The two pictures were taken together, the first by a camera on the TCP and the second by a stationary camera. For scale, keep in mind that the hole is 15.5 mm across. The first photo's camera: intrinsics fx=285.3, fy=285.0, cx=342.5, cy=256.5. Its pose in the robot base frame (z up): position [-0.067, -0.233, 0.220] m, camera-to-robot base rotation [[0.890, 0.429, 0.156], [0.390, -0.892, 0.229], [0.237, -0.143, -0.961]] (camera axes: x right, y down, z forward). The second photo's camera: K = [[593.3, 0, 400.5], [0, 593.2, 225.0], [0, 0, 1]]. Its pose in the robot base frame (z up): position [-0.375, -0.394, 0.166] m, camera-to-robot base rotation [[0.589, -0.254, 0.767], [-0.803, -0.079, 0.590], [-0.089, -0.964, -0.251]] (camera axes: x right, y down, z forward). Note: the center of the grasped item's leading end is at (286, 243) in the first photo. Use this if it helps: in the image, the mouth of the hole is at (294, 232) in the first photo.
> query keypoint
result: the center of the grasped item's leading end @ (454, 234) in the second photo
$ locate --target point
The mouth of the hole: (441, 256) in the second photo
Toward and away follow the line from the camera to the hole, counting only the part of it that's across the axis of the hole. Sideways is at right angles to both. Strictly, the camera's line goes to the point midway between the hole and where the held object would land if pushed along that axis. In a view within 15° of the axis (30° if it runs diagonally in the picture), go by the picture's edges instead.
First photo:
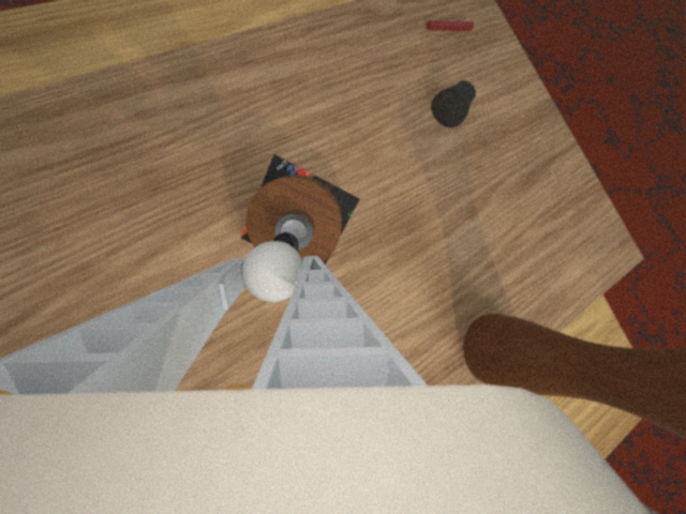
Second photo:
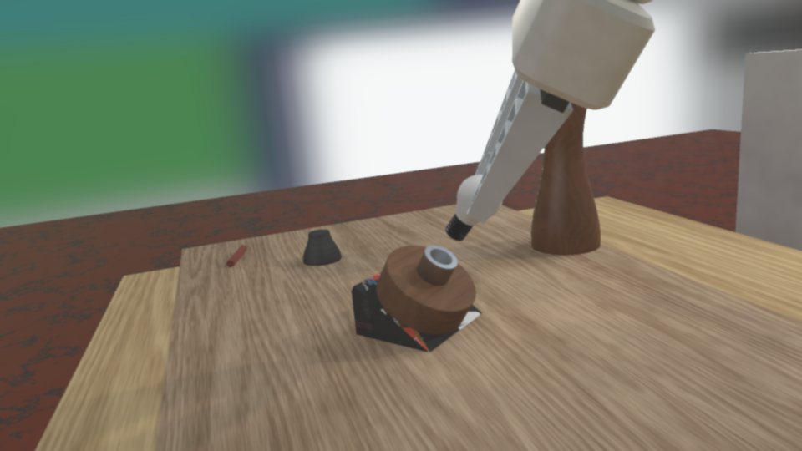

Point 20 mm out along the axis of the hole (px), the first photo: (287, 242)
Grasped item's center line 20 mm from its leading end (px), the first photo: (279, 260)
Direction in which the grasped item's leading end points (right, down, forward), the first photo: [0.01, -0.46, 0.89]
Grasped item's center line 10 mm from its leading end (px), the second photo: (462, 222)
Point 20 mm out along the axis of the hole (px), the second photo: (453, 232)
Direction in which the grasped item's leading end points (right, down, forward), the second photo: [-0.45, 0.72, 0.52]
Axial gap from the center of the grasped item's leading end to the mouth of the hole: 19.7 mm
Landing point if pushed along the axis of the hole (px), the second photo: (442, 257)
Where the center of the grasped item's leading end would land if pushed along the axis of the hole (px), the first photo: (292, 233)
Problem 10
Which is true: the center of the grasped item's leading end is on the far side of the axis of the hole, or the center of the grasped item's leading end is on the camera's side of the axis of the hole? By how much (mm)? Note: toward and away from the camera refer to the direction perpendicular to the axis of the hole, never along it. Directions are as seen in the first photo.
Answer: 1.0 mm to the far side
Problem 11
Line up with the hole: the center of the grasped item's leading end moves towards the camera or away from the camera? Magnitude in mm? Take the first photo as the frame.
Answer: 1.0 mm towards
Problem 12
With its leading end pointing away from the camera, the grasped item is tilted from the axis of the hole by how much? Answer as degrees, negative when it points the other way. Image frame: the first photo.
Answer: -6
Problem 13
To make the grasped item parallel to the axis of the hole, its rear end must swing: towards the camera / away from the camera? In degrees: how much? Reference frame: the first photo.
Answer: 6 degrees towards
